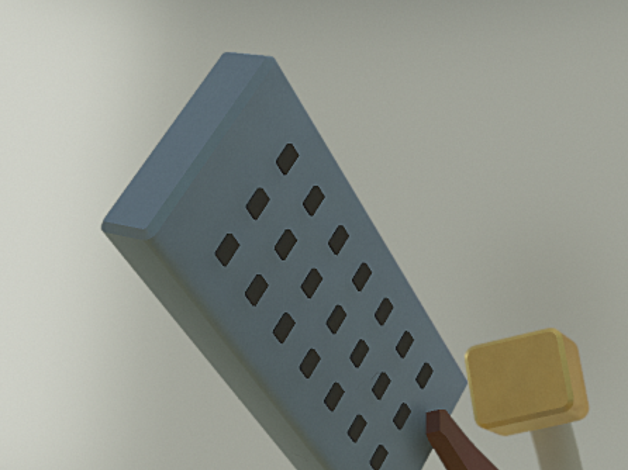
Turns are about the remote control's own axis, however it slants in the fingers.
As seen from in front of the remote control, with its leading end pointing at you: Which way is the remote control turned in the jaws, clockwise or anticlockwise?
Clockwise
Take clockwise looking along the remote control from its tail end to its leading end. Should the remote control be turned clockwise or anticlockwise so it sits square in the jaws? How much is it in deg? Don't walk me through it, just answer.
Clockwise, 29°
